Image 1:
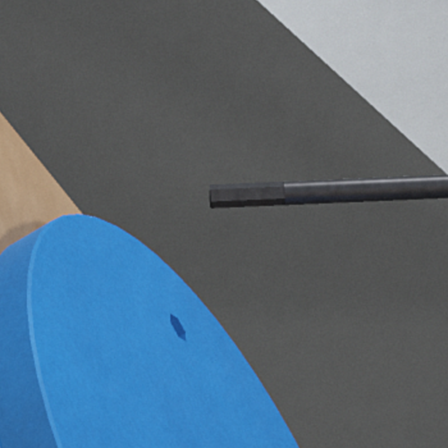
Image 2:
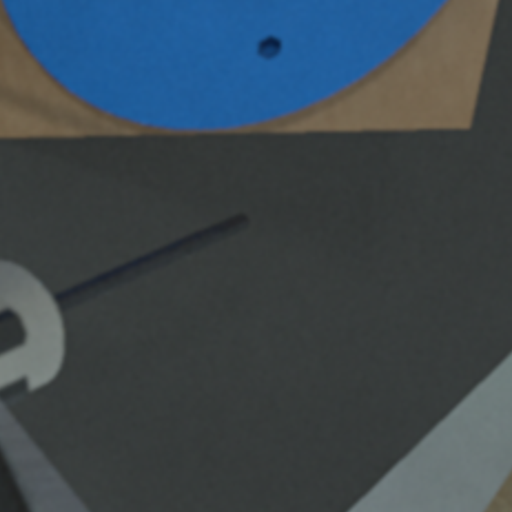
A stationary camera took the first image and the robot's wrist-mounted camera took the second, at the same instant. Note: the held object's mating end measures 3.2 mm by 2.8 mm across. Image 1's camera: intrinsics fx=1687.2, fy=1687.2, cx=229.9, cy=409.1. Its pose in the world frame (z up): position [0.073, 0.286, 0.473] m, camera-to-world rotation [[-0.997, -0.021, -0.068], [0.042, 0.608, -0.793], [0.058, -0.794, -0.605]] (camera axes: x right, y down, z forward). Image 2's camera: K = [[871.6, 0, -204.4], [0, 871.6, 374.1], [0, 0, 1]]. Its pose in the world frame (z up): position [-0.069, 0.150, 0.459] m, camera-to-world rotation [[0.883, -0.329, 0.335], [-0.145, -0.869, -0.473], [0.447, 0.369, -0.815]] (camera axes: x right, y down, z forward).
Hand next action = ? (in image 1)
Swing the held object's tail end 27° toward the top of the picture and 16° nearer to the camera, pivoting on its leading end. Twist it 6° anticlockwise, as seen from its tail end. Move the held object 12.5 mm toward the bottom of the picture and 25.3 mm nearer to the camera. Then slide it straight in.
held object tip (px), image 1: x=209, y=196
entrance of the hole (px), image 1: x=178, y=327
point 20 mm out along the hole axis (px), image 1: x=320, y=248
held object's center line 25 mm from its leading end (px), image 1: x=396, y=188
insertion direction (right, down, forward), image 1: [-0.84, 0.45, 0.30]
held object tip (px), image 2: x=242, y=221
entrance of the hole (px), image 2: x=269, y=47
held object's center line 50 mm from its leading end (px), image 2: x=35, y=314
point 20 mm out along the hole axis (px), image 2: x=262, y=75
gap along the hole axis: 4.8 mm
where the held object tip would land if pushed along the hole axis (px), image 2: x=244, y=211
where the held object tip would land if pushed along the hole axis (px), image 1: x=179, y=213
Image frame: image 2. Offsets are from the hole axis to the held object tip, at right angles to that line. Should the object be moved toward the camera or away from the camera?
toward the camera
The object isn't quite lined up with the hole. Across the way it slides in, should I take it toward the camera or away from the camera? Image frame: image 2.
toward
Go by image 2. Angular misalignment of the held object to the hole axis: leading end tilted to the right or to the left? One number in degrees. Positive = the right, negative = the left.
+31
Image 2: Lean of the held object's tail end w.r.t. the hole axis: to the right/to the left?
left
